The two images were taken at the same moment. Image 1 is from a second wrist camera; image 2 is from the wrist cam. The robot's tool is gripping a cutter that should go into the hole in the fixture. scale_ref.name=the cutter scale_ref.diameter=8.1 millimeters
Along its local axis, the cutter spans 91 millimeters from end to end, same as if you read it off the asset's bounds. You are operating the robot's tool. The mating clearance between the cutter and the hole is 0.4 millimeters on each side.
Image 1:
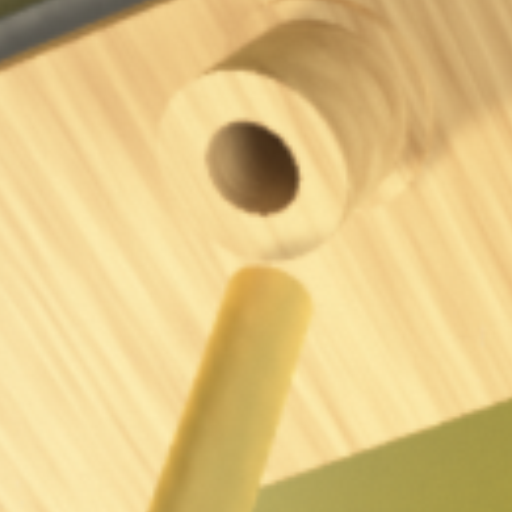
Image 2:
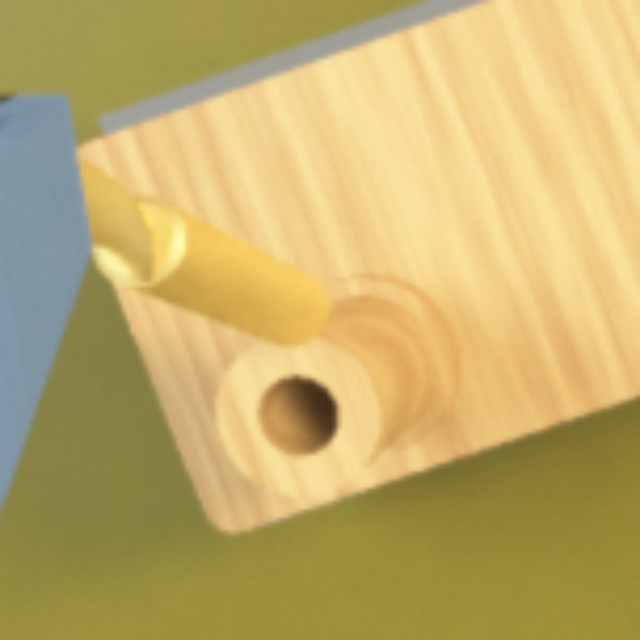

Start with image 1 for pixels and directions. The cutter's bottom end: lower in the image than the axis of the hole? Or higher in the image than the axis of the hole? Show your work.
Leading end at (272, 294), hole at (253, 168)
Gap along the axis ≈ 1.2 mm
Pushed straight in, it lands at (275, 290)
Its miss has a component of 124.2 px down in the image
Scale that way ≈ 10.59 px/mm
Offset = 124.2 / 10.59 = 11.7 mm
So: lower

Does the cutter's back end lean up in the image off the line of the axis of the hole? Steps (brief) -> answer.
Leading end at (272, 294)
30 mm back along its center line: (202, 505)
If it were straight, that would be at (164, 407)
The difference has a component of 110.0 px down in the image
At about 11.08 px/mm, that's 110.0 / 11.08 = 9.9 mm
Its back end leans asin(9.9 / 30) = 19° that way, so its leading end points up in the image
So: no
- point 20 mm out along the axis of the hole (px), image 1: (180, 230)
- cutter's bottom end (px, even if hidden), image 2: (294, 310)
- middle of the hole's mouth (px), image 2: (298, 416)
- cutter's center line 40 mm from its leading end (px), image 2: (140, 241)
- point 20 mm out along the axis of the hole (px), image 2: (231, 464)
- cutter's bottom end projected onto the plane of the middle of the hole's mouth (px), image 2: (298, 308)

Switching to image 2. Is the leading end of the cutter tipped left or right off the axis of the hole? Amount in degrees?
right, 1°

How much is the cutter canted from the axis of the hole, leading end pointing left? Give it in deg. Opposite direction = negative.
-1

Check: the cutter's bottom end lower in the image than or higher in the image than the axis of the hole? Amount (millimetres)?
higher, 11.7 mm
